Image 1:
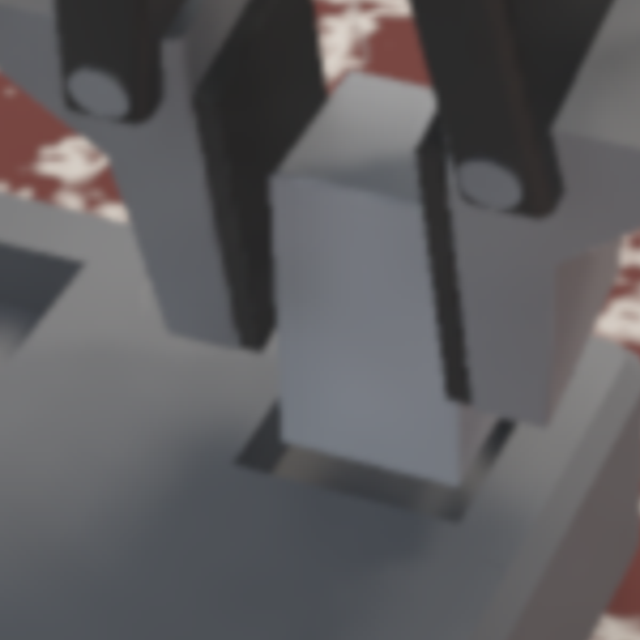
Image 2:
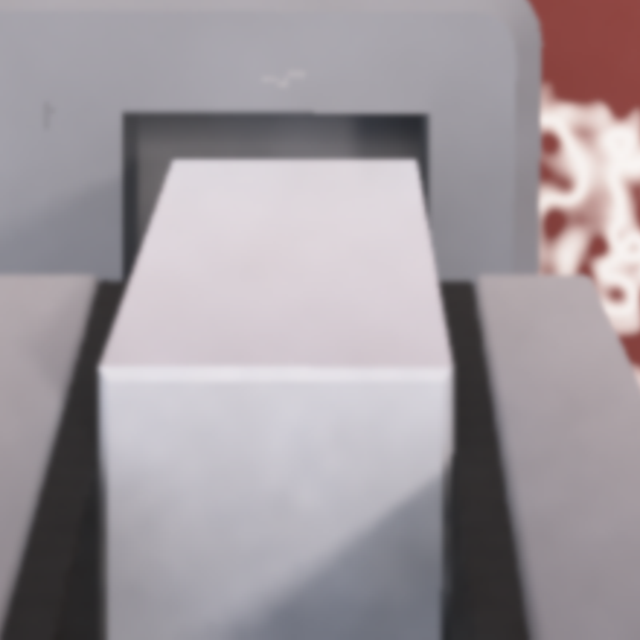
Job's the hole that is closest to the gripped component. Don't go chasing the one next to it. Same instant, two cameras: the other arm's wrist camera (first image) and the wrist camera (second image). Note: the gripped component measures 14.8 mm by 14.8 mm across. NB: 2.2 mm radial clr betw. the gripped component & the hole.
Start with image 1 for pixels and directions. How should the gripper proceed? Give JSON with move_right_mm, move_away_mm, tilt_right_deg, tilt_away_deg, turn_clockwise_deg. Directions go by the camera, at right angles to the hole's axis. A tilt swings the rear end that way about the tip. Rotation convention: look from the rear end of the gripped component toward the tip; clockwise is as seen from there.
{"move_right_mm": -1.1, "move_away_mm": 0.6, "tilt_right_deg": 0, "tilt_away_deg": 0, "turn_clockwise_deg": 0}

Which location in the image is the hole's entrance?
(391, 419)

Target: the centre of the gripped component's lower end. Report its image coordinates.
(405, 410)

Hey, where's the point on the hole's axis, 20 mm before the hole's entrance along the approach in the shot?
(388, 218)

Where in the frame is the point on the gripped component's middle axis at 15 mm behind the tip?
(403, 260)

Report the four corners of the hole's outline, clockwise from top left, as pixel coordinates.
(328, 322), (545, 376), (459, 524), (231, 464)

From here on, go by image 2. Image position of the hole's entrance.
(275, 263)

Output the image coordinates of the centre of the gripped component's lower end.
(294, 275)

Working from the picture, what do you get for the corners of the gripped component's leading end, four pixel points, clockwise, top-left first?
(181, 163), (408, 164), (407, 386), (180, 386)

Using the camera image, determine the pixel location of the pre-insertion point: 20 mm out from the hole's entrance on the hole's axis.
(256, 437)

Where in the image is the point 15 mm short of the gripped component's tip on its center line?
(285, 402)

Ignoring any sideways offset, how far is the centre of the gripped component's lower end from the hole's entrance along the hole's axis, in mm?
1.4 mm

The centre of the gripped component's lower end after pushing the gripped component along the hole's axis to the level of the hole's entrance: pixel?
(295, 265)

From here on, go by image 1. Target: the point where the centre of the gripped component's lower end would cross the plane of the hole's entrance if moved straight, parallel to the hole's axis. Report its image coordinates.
(405, 424)

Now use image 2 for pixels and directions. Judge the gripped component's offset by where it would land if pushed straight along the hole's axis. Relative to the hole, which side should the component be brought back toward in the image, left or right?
Left

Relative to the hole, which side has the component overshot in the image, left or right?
Right
